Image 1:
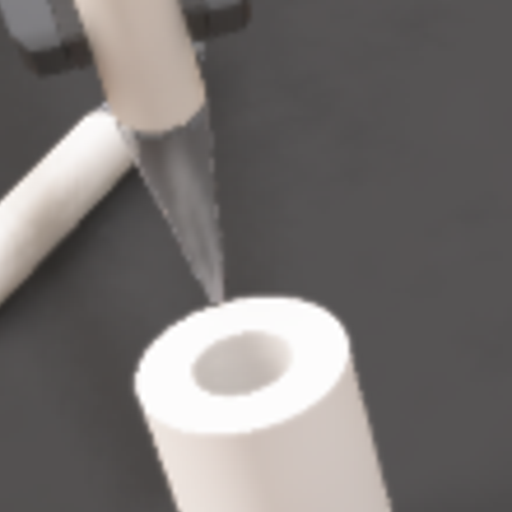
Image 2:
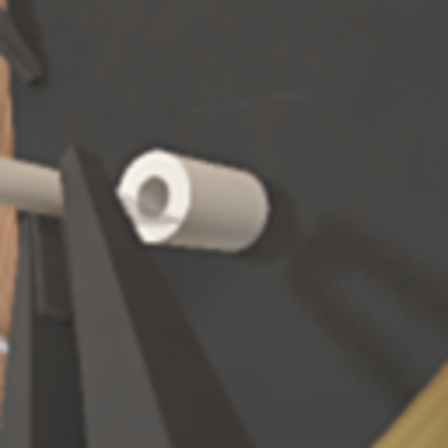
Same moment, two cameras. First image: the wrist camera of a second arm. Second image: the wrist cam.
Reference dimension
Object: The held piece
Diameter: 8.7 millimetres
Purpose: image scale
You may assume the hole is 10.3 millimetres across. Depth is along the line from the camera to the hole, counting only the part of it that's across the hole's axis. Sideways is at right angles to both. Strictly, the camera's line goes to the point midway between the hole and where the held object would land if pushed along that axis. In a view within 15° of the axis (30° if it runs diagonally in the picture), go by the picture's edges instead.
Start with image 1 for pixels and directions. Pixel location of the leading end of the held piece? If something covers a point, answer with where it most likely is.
[217, 297]
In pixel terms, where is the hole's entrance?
[242, 363]
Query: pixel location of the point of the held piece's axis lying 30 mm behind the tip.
[143, 53]
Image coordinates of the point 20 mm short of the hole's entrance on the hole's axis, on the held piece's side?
[191, 196]
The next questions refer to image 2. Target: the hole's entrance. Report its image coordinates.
[153, 196]
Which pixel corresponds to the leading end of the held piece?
[175, 220]
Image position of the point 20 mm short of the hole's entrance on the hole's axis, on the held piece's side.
[94, 186]
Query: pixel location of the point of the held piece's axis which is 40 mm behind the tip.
[38, 190]
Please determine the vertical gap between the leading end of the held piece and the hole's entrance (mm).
1 mm
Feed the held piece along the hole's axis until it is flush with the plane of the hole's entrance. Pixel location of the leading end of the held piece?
[179, 221]
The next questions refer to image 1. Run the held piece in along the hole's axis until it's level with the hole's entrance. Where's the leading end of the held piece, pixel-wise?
[221, 307]
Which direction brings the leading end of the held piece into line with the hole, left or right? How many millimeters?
0 mm
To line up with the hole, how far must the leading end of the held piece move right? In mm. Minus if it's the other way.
0
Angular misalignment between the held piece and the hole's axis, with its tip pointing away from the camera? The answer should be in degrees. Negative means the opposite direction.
5
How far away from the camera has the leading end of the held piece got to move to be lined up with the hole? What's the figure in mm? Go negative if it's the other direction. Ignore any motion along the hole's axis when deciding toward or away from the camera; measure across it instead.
-10
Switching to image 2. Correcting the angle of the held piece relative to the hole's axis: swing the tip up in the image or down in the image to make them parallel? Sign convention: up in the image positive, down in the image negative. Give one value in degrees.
2
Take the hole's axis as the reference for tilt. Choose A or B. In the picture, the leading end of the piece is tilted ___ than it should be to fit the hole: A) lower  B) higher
A
